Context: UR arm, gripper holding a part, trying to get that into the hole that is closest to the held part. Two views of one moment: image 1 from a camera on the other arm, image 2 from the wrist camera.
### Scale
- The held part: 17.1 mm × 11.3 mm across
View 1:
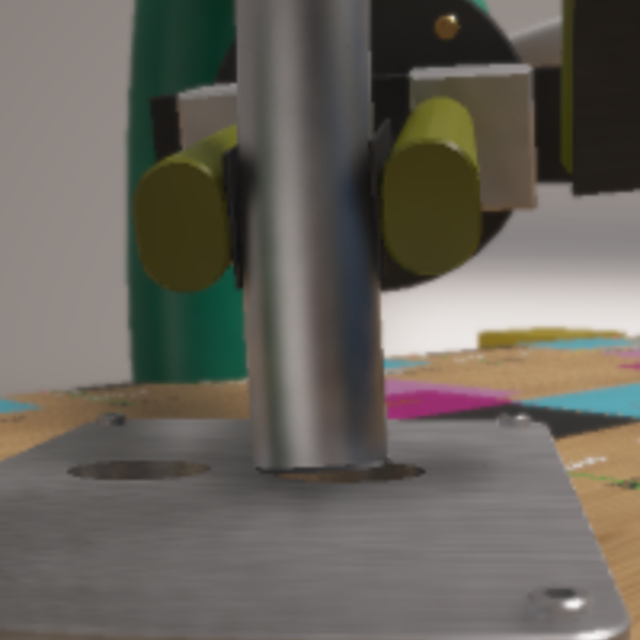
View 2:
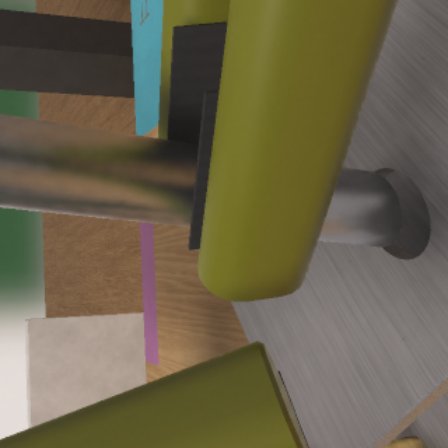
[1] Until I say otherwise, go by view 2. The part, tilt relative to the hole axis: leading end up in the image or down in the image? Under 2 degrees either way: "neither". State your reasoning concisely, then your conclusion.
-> Leading end at [377, 208]
50 mm back along its center line: [126, 176]
If it were straight, that would be at [123, 208]
The difference has a component of 32.2 px up in the image
At about 6.25 px/mm, that's 32.2 / 6.25 = 5.2 mm
Its tail end leans asin(5.2 / 50) = 6° that way, so its leading end points down in the image
So: down
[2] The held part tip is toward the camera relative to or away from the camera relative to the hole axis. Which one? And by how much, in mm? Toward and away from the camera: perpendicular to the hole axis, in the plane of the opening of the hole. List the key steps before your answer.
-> View 2: leading end at [377, 208], hole at [393, 212]
View 1: leading end at [322, 468], hole at [348, 471]
Let g be the gap along the axis, d the offset away from view 2's camera, and s the offset downward in view 2
s ≈ -0.8 mm
In view 2 it looks 2.9 mm out along the axis: 0.74 g + 0.68 d = 2.9
In view 1 it looks 0.4 mm out along the axis: 0.98 g - 0.11 d - 0.16 s = 0.4
Solving: g = 0.7 mm, d = 3.5 mm
So: 3.5 mm away
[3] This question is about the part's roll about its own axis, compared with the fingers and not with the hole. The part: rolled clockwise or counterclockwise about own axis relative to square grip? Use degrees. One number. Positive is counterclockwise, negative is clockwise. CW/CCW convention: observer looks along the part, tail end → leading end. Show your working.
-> Across its leading end, its midline runs from [362, 227] to [392, 189]
Square in the fingers, that would run from [362, 227] to [392, 189]
So it's rolled about 0°
So: 0
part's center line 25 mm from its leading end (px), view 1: [309, 266]
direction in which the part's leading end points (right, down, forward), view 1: [0.05, 0.99, 0.09]
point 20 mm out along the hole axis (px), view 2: [300, 213]
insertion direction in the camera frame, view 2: [0.95, -0.02, 0.31]
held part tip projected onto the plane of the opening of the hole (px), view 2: [380, 208]
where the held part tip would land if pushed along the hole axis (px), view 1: [322, 474]
